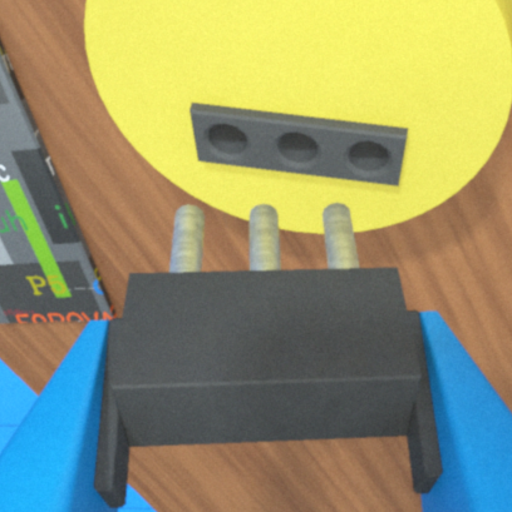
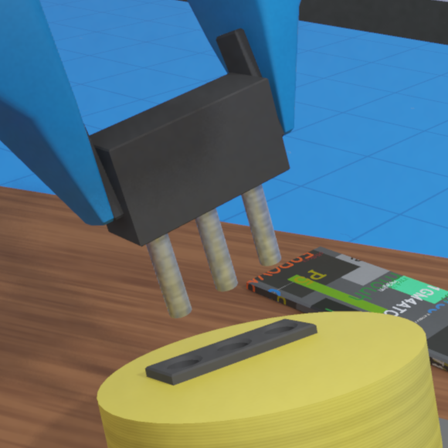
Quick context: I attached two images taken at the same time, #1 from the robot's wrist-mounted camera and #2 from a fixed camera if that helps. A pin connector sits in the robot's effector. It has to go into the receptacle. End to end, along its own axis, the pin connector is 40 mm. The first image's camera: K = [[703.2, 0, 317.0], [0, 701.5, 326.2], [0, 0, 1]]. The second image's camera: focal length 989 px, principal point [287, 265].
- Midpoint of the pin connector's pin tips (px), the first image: [263, 215]
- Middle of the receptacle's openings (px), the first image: [297, 150]
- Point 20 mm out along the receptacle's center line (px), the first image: [276, 243]
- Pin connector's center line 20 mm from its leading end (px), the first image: [266, 301]
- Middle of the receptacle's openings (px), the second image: [232, 344]
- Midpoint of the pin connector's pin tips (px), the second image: [226, 285]
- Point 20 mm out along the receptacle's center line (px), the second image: [214, 251]
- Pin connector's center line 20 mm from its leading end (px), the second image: [201, 201]
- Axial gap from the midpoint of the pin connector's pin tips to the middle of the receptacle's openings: 11.4 mm
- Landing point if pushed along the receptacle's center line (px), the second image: [236, 337]
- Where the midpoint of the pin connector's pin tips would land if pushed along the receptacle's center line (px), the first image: [276, 165]

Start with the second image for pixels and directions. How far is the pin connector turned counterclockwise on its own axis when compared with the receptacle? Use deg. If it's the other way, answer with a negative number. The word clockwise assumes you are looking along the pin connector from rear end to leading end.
0

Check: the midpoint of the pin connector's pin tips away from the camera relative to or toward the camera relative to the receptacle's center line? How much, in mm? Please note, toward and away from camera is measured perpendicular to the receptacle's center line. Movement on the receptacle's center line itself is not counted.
5.3 mm away

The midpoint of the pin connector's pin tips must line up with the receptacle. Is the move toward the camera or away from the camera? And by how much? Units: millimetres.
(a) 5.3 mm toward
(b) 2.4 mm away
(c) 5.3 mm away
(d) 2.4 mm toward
a

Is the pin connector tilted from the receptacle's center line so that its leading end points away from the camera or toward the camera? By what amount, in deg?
15° away

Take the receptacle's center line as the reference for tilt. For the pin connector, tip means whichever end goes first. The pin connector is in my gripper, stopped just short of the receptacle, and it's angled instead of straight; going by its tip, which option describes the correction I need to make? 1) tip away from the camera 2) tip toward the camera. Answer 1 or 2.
2

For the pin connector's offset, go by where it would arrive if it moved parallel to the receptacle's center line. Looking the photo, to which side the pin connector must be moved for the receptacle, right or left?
Left

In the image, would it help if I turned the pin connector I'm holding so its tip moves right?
No

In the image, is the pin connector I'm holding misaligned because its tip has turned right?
Yes

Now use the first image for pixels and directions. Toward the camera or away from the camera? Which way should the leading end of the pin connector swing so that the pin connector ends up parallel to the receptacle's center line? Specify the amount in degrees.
13° toward

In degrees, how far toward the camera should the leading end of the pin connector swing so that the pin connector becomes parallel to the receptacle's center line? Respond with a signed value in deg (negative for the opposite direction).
13

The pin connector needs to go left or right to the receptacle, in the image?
Right
